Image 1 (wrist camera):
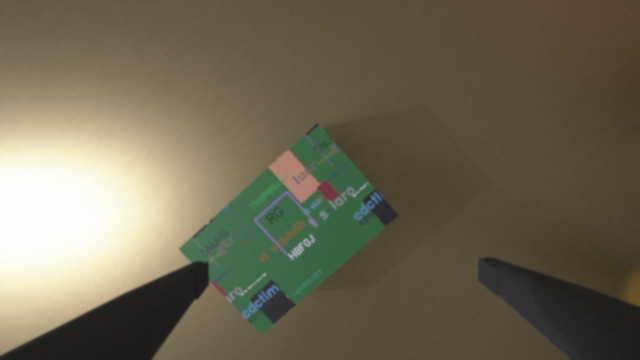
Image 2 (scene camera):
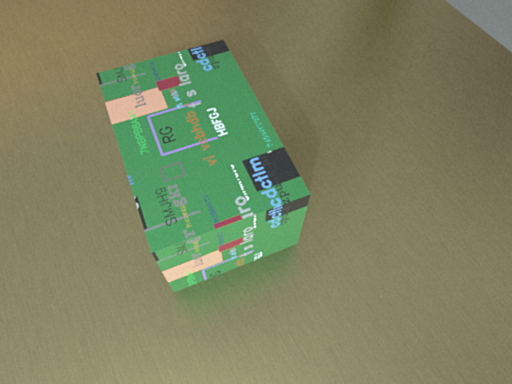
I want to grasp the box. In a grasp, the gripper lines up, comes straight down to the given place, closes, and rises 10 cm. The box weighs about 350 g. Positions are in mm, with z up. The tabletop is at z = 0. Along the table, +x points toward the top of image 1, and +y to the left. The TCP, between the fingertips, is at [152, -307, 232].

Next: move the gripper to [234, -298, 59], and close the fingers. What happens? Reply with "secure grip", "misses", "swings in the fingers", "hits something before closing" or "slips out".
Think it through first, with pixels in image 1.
Open fingertips: [256, 111] and [378, 111]
Their height above the table: 59 mm
Way in: clear.
Between the pads: nothing. They close 7 mm to the side of it.
Answer: misses

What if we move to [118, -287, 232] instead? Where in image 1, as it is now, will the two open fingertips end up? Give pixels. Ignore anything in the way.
[162, 350] and [426, 345]

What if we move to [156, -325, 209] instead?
[260, 245] and [490, 242]

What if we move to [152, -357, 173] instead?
[325, 234] and [511, 232]

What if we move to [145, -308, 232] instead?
[210, 288] and [478, 284]

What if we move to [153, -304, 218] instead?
[212, 256] and [455, 253]

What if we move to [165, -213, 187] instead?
[55, 217] and [263, 215]

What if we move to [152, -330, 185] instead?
[276, 240] and [475, 237]

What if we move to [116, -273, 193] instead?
[169, 310] and [374, 307]
